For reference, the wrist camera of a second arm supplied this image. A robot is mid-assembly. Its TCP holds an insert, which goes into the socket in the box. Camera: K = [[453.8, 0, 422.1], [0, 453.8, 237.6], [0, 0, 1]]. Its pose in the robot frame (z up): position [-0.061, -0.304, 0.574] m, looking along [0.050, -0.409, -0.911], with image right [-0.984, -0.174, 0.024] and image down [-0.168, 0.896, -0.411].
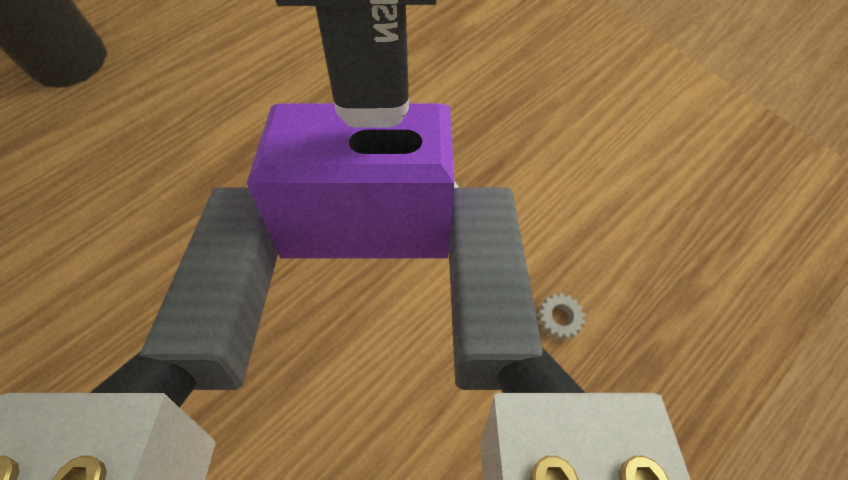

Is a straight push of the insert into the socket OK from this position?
No. Move the insert 1.3 mm right and 1.1 mm to the near side. Then guide it straight in.
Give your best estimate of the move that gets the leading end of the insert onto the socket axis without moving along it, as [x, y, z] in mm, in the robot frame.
[-1.6, 0.6, 0.2]
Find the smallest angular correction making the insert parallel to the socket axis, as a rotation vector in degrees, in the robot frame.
[1, 0, 0]
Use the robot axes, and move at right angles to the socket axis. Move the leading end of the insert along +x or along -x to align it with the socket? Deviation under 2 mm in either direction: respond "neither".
neither
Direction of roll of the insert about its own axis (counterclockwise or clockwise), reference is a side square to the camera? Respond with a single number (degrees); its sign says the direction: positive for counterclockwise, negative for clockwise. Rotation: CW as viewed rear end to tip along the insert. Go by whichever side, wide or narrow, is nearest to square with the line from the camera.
-6.8
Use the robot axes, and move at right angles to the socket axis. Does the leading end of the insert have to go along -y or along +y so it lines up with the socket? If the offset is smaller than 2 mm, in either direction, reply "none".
none
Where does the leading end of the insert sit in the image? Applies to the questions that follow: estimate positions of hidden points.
[373, 118]
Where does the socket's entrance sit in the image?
[385, 141]
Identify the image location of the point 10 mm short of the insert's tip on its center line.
[365, 48]
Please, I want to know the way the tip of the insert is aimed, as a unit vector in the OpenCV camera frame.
[0.00, 0.58, 0.81]
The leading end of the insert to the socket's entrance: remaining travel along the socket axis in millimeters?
3.2 mm
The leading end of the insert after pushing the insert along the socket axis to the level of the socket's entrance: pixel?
[375, 136]
